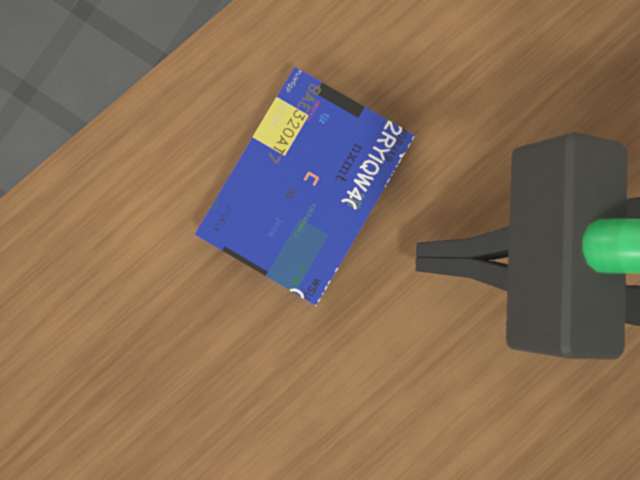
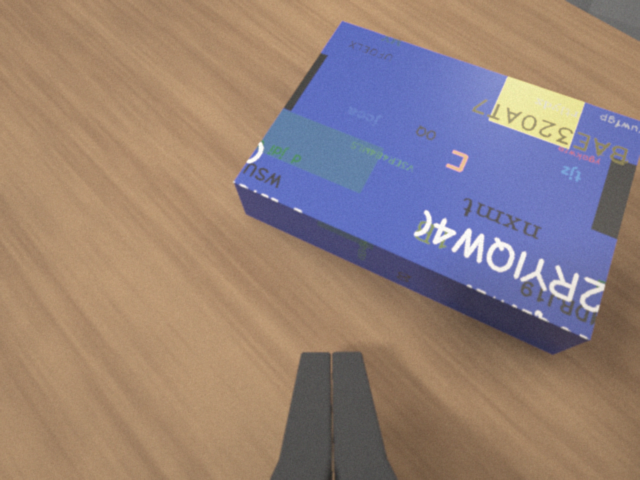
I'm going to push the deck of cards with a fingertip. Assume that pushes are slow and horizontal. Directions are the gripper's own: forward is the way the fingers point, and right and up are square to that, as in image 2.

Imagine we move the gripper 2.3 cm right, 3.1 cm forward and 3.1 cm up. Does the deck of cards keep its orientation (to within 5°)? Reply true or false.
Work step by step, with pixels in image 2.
The push goes from (331, 391) to (414, 215).
In image 2, it goes mostly up.
The center of mass is at (437, 171). Projected to the push's height, it's at (440, 162).
The push's line passes through the center of mass.
Pushing up, through the center of mass, slides it with almost no turn.
Answer: true
